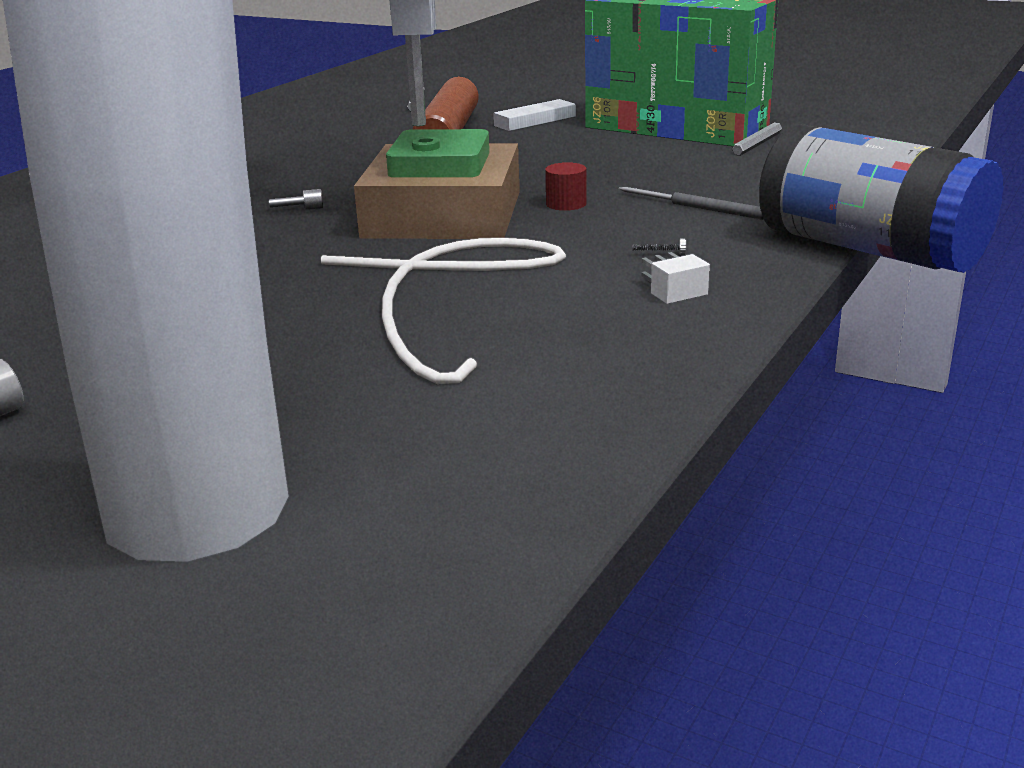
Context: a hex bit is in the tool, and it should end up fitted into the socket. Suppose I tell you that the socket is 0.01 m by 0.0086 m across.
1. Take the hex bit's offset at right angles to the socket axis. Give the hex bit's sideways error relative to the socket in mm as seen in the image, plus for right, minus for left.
-3.3 mm
